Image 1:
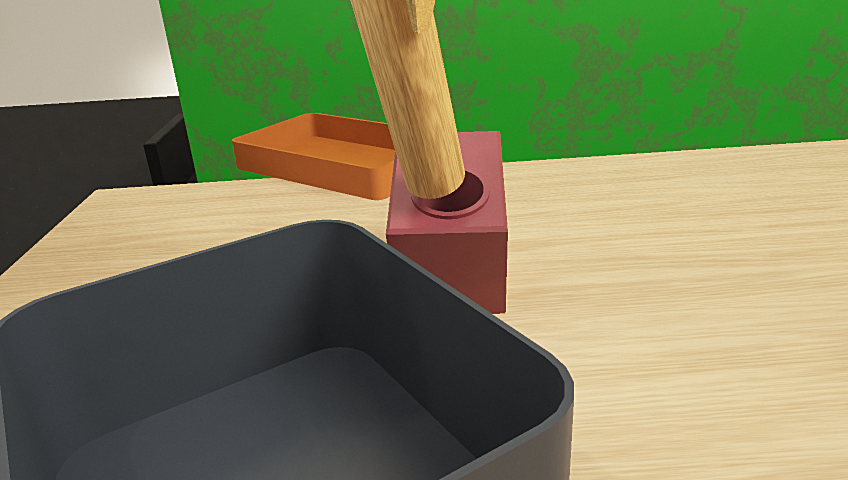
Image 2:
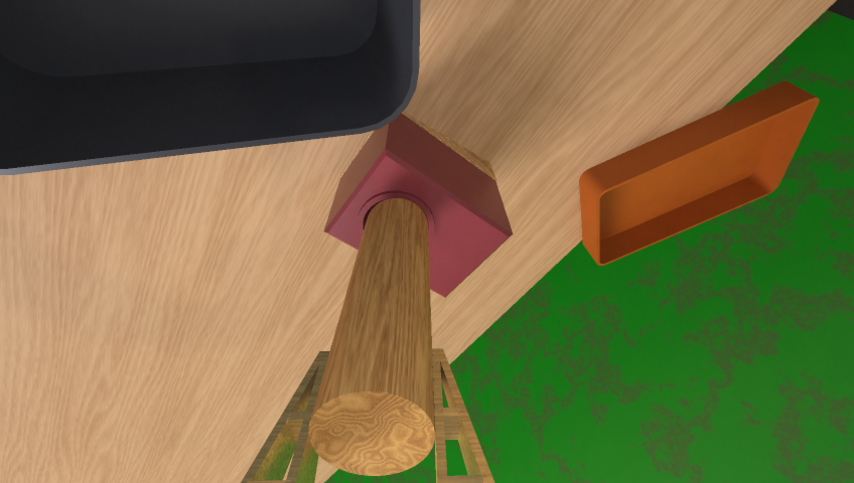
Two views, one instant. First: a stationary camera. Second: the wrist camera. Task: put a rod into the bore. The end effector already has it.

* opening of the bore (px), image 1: (450, 189)
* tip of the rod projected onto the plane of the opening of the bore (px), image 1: (436, 194)
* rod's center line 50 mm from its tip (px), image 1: (413, 89)
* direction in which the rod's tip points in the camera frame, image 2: [-0.01, -0.46, 0.89]
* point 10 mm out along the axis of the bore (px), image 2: (394, 238)
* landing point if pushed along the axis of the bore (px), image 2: (398, 214)
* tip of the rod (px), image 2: (397, 226)
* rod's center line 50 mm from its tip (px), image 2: (389, 287)

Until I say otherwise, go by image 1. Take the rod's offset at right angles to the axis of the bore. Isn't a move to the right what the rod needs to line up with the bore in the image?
Yes

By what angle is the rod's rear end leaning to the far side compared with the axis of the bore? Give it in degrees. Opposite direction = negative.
-5

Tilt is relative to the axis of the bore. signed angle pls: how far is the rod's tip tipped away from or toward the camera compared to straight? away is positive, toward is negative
+5°
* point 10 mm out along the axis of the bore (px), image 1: (449, 173)
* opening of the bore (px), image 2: (395, 226)

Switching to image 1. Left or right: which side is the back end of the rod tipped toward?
Left
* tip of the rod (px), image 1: (434, 176)

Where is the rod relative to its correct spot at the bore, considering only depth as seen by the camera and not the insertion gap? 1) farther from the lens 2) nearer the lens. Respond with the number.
2

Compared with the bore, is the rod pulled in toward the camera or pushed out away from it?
Pulled in
